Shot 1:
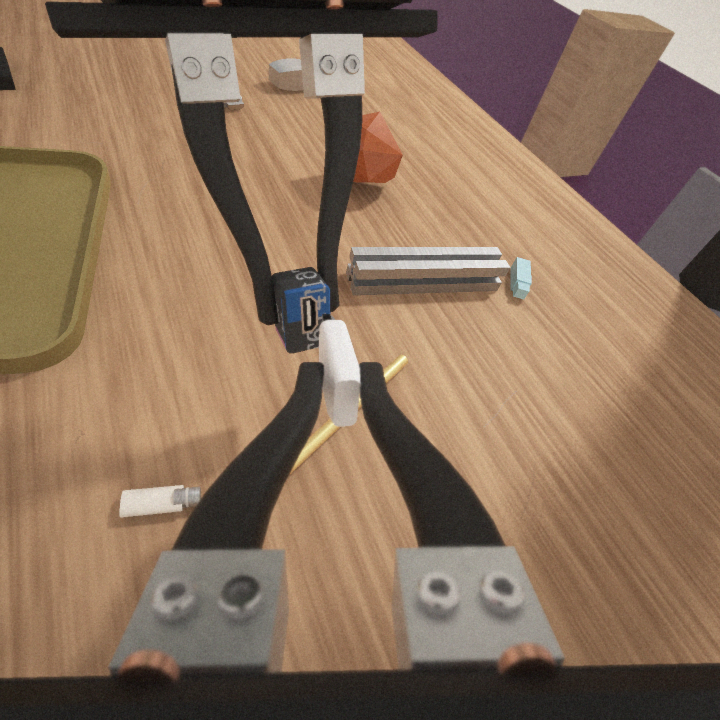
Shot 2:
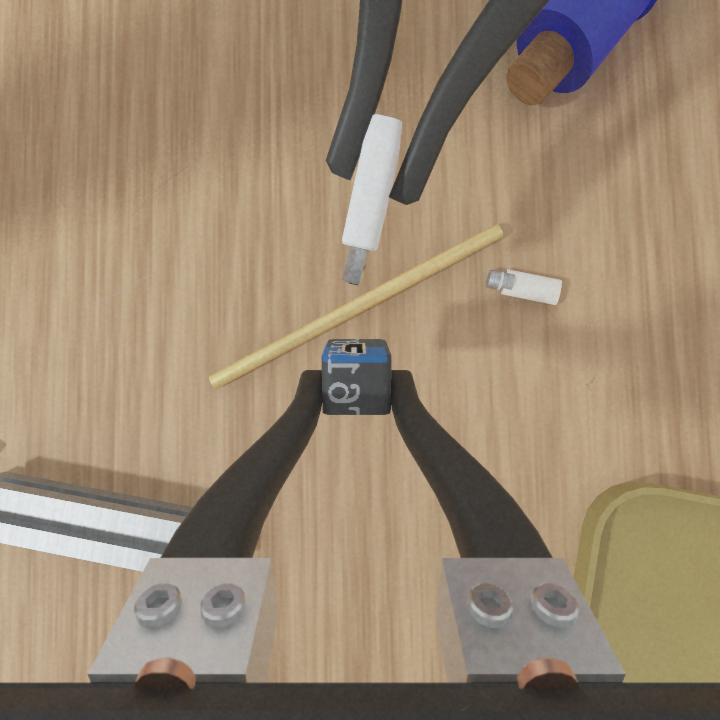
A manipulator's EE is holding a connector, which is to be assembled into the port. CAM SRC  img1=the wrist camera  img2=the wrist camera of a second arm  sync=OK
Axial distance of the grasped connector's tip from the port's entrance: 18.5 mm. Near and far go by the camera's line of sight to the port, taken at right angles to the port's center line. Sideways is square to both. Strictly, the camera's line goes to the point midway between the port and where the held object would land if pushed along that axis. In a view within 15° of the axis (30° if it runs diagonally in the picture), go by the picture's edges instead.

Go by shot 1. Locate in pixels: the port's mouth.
[309, 314]
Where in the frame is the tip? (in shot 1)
[327, 331]
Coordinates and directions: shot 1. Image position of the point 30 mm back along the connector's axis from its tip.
[341, 385]
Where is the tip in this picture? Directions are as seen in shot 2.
[352, 281]
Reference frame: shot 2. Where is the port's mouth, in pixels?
[353, 348]
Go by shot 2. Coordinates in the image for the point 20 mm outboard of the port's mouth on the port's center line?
[353, 275]
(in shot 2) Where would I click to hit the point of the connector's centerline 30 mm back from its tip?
[379, 162]
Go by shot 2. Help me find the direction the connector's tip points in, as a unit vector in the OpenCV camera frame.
[-0.23, 0.94, 0.25]
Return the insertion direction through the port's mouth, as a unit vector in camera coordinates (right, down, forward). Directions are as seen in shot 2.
[0.00, 0.98, 0.21]
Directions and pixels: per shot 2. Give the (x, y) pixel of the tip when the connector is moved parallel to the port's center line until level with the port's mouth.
[352, 350]
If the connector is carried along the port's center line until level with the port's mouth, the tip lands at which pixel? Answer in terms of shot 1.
[310, 304]
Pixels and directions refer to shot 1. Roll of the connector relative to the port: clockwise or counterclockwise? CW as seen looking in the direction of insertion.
Clockwise
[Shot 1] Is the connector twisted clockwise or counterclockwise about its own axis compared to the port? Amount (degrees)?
Clockwise, 4 degrees
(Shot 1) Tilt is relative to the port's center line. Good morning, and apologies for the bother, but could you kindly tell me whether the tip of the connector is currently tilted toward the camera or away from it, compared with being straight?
Away
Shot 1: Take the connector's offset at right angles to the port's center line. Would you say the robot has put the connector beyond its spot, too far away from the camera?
No
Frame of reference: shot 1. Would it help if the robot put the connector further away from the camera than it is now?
Yes
